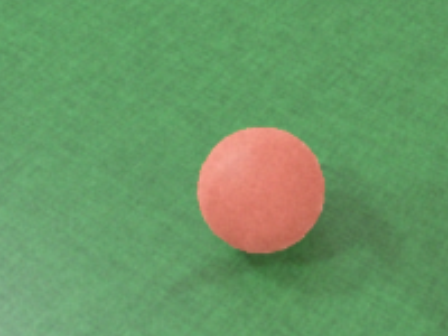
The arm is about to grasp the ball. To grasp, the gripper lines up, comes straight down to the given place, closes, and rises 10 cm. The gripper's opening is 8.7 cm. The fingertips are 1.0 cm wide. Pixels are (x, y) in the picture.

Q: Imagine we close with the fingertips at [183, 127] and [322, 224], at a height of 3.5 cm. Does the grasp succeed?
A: Yes.
